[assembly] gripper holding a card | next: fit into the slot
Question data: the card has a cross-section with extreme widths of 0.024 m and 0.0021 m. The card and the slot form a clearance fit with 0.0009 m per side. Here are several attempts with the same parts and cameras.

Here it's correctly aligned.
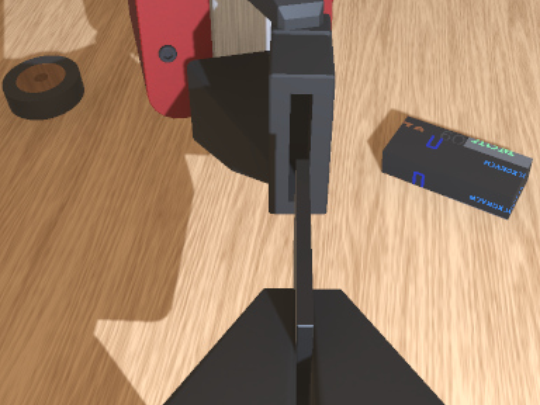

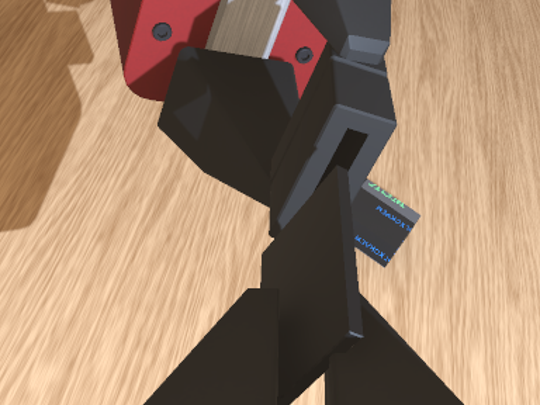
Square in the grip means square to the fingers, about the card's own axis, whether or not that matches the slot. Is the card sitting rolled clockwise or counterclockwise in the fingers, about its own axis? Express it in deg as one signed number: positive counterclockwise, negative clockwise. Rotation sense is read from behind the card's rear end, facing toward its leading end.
-30.1
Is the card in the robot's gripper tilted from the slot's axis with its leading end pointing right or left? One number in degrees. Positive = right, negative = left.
-0.1
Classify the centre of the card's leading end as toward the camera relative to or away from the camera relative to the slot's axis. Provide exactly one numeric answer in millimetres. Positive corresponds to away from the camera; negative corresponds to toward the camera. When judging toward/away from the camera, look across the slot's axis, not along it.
-2.0
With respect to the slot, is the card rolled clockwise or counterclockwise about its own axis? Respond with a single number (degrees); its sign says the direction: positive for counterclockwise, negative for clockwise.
-10.6
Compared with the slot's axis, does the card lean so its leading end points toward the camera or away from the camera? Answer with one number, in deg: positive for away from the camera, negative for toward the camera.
-0.2

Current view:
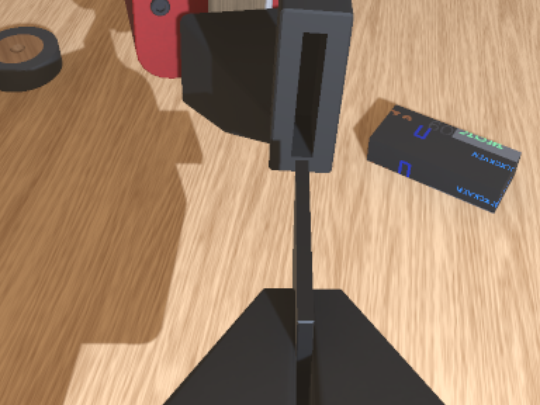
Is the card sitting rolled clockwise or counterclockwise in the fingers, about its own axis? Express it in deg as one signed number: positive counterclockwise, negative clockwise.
0.0
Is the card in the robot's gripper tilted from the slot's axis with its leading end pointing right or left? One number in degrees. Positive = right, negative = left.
-0.3
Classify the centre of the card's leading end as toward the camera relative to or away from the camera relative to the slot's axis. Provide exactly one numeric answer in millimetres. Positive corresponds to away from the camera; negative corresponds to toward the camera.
14.9
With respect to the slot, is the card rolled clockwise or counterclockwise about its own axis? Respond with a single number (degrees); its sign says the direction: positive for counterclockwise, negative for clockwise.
3.3
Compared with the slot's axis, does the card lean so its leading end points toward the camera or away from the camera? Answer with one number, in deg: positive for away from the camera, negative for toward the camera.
1.5

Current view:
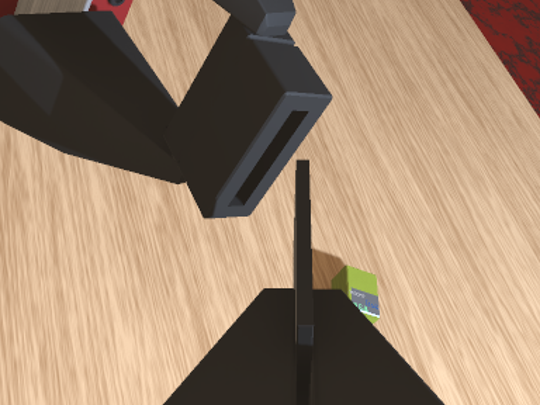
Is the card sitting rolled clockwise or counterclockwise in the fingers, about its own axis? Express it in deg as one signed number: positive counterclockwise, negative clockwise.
0.0
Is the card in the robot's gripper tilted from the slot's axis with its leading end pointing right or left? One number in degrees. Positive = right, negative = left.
20.3
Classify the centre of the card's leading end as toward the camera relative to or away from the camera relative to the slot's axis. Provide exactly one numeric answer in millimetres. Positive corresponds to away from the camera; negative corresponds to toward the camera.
-4.9
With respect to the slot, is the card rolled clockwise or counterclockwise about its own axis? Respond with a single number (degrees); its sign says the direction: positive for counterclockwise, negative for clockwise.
28.0
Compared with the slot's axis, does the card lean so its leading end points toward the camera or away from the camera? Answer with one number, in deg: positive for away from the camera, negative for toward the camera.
22.8

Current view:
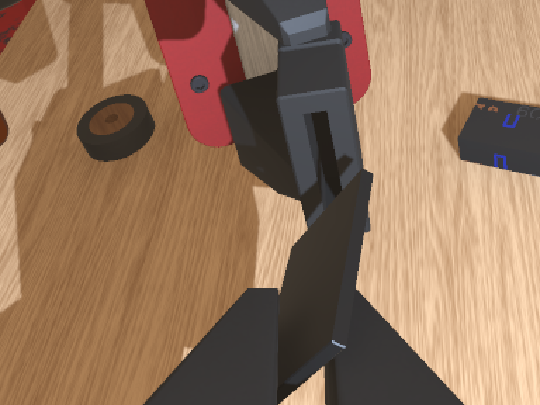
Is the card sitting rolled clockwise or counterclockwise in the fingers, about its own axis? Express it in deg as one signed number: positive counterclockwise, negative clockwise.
-26.8
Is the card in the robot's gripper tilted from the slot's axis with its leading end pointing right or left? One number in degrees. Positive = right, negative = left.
11.2
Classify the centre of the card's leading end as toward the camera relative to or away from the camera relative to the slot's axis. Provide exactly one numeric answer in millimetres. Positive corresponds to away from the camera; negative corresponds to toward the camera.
2.2
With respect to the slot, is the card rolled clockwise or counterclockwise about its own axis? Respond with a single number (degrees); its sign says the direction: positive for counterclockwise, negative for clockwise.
-38.6
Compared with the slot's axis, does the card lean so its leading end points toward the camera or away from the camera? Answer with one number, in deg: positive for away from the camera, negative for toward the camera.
-1.5

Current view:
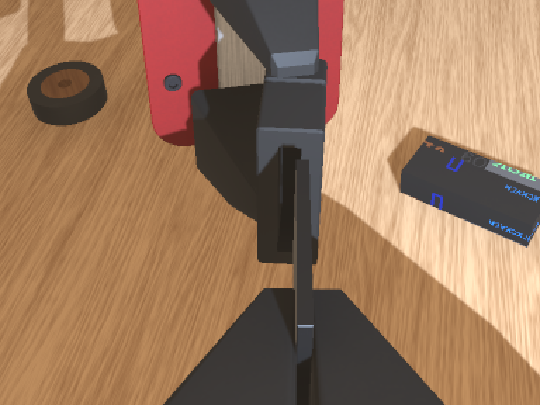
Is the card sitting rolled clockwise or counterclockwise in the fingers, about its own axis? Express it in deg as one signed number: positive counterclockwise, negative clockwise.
0.0
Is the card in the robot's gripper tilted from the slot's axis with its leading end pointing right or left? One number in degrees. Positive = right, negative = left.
-3.2
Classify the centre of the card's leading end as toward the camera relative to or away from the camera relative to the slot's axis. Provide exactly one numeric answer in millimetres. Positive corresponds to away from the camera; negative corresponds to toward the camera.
-5.4
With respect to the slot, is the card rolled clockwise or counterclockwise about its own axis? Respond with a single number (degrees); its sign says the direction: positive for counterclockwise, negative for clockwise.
0.0
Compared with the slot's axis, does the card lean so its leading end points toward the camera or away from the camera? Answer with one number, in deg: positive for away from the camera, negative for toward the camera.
0.3
